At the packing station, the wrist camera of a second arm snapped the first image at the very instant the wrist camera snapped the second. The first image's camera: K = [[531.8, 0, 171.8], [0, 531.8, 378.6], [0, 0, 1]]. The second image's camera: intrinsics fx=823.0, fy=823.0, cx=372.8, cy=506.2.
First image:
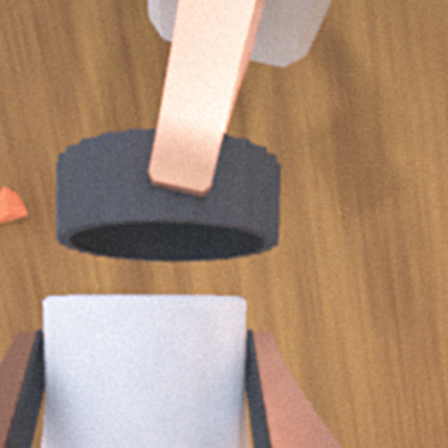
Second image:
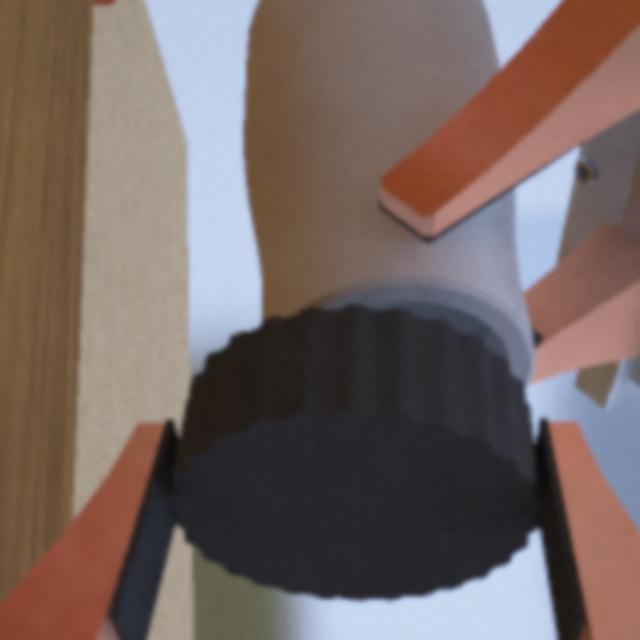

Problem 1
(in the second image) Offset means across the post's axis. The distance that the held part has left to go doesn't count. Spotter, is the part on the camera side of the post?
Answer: Yes
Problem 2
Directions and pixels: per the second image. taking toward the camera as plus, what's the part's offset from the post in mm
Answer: +4 mm
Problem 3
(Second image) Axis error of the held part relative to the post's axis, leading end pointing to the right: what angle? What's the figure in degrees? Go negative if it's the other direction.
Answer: 4.0
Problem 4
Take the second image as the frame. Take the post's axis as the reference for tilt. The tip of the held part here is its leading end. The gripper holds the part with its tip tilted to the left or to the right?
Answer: The tip is tilted to the right.
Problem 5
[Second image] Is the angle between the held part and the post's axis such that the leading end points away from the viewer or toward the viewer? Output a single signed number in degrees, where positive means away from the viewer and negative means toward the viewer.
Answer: 0.9
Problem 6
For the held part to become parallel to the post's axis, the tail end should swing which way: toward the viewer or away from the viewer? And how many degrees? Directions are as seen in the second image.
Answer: 0.9 deg away
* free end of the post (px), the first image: (145, 297)
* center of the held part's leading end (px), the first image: (167, 245)
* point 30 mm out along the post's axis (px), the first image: (144, 126)
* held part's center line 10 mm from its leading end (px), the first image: (168, 192)
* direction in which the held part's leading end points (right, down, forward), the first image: [-0.01, 1.00, 0.06]
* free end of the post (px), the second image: (398, 382)
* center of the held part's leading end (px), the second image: (358, 428)
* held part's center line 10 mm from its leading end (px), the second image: (356, 497)
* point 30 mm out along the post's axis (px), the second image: (416, 585)
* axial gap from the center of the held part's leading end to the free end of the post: 10 mm
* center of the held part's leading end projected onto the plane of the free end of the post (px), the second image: (355, 365)
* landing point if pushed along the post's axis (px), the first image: (167, 298)
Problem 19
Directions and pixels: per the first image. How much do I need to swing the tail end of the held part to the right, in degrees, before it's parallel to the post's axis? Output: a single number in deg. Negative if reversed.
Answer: -0.9
